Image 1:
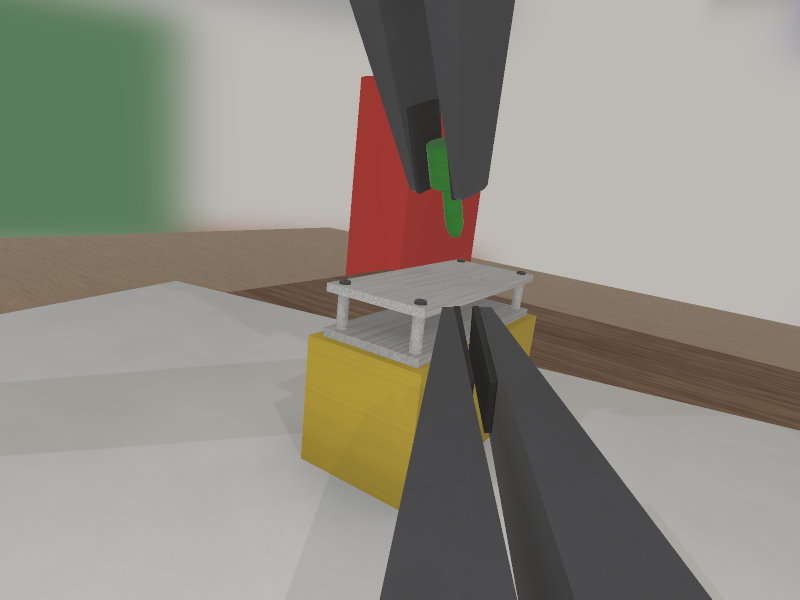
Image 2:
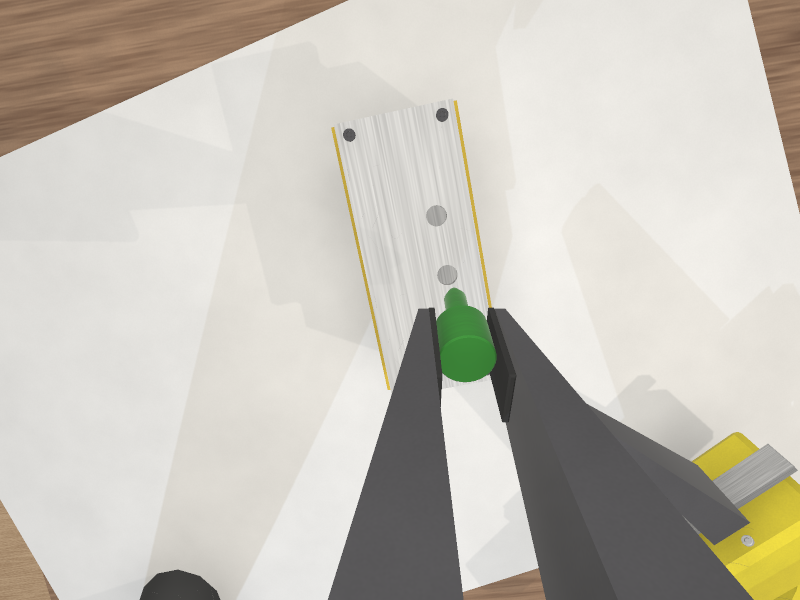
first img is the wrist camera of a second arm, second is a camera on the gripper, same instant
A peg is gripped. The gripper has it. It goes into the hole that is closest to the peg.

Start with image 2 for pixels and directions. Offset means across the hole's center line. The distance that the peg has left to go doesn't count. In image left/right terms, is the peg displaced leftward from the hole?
No
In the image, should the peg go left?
Yes
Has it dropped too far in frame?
Yes
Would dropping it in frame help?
No
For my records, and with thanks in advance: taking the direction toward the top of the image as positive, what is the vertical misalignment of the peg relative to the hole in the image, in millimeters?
-4 mm
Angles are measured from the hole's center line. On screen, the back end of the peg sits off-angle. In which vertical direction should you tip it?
Up
